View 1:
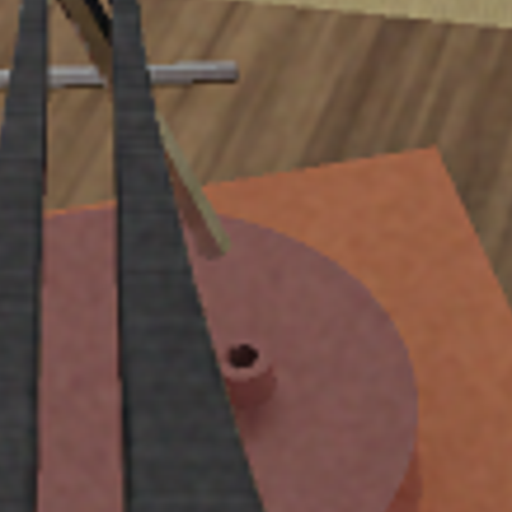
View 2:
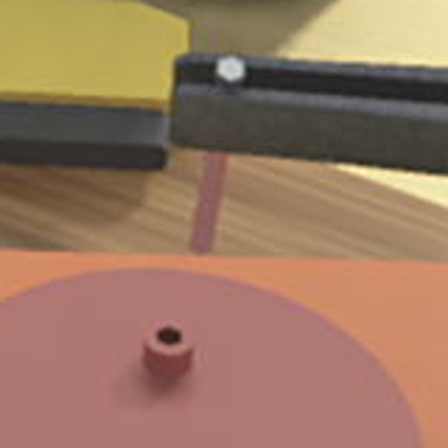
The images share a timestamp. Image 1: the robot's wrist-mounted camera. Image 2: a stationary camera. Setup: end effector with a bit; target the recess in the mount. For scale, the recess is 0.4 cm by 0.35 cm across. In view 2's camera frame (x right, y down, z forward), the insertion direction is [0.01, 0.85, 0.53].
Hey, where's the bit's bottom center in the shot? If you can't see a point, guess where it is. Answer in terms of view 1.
[216, 249]
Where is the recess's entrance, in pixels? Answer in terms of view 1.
[241, 356]
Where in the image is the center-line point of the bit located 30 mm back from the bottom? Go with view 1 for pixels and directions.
[94, 30]
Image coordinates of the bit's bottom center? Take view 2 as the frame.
[200, 245]
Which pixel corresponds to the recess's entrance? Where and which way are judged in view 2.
[169, 336]
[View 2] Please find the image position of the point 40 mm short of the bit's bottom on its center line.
[230, 74]
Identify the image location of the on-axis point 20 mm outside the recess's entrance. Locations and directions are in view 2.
[177, 221]
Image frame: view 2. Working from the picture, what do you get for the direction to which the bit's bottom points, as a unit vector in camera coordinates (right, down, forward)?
[0.01, 0.65, 0.76]
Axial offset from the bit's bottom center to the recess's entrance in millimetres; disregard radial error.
17.6 mm
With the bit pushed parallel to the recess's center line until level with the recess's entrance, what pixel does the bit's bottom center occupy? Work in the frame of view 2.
[192, 346]
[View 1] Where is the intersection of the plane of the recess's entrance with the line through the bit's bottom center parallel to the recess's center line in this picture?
[230, 378]
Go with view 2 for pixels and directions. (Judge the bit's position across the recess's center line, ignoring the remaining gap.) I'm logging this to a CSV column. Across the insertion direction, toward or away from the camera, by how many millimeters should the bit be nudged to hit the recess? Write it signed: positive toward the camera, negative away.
-1.4
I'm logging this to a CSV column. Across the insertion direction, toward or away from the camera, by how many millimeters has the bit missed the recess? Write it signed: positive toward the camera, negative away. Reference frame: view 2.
1.4
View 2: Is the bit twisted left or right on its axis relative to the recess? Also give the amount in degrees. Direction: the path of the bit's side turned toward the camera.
Can't tell exactly from this view: probably between 34 degrees left and 0 degrees. A closer look or another angle would help.
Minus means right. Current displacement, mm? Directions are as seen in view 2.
-3.1 mm
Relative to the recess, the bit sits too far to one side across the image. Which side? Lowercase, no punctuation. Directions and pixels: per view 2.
right
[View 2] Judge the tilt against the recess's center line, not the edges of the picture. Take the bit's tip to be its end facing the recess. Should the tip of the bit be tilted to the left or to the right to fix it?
The tip should be tilted to the right.
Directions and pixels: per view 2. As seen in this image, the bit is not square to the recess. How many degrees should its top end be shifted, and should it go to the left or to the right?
3 degrees, to the left
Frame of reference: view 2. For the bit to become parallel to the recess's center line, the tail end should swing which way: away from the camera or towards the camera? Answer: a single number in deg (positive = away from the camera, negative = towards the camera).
17
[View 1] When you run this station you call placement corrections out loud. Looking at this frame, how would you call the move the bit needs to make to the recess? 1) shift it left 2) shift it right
2
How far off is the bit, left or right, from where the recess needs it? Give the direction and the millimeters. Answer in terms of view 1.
1.4 mm left
